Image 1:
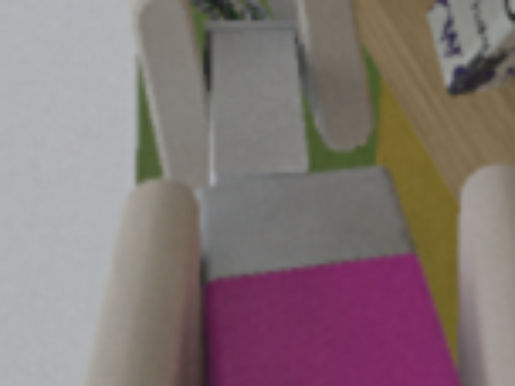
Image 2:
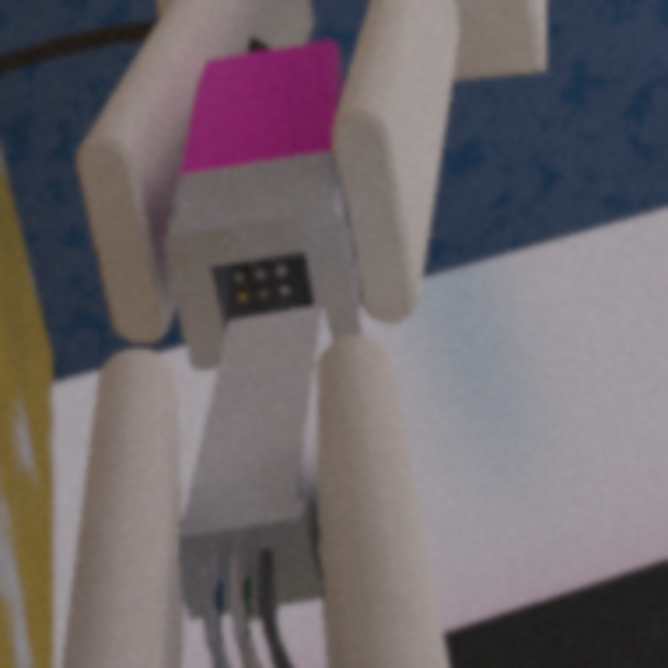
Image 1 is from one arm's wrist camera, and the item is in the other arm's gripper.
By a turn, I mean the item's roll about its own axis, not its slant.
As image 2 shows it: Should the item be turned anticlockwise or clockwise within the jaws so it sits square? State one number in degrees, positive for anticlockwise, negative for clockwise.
-12
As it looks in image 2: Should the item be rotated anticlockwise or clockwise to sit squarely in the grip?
Clockwise
